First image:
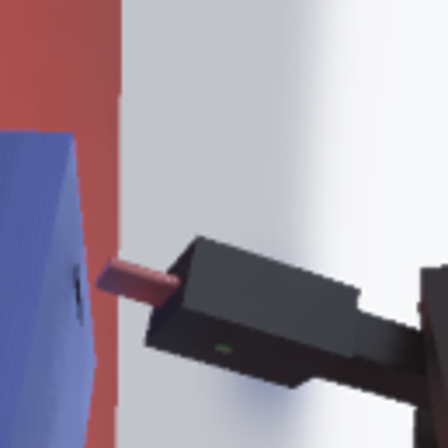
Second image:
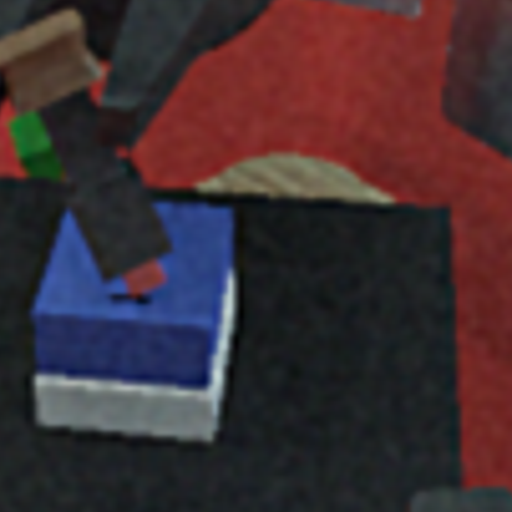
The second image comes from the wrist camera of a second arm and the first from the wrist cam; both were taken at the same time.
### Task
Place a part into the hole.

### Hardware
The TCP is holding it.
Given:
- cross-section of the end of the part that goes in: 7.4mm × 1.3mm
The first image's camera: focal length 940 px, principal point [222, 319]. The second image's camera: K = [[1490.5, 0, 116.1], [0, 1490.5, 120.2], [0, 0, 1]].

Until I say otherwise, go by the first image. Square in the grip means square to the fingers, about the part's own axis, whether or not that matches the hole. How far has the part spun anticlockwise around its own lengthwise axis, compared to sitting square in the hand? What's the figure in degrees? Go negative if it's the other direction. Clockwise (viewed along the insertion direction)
+24

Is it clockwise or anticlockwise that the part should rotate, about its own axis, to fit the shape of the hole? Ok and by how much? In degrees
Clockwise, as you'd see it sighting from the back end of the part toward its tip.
24° clockwise

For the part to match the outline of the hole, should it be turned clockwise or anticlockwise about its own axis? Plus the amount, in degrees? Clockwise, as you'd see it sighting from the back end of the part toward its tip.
24° clockwise

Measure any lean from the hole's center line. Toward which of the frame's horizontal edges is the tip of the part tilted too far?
Toward the top edge

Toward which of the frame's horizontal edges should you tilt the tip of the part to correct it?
Toward the bottom edge

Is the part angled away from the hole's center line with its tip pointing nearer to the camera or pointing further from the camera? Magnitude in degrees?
14° nearer

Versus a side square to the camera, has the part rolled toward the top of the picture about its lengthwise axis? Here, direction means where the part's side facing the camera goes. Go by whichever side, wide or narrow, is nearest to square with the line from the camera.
yes
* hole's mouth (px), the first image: [78, 295]
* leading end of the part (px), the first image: [102, 272]
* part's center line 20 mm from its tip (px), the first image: [282, 327]
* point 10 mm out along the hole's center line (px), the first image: [174, 298]
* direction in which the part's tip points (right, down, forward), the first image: [-0.93, -0.28, -0.25]
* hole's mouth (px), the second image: [130, 298]
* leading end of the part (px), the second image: [148, 288]
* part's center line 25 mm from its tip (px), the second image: [98, 180]
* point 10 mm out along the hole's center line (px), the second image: [129, 255]
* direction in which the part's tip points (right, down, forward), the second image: [0.37, 0.83, 0.42]
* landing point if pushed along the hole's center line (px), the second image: [148, 299]
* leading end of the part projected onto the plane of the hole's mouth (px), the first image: [75, 272]

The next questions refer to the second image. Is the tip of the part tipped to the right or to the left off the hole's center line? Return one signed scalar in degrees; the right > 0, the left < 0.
+20

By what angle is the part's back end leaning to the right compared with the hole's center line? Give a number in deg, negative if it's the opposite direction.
-20
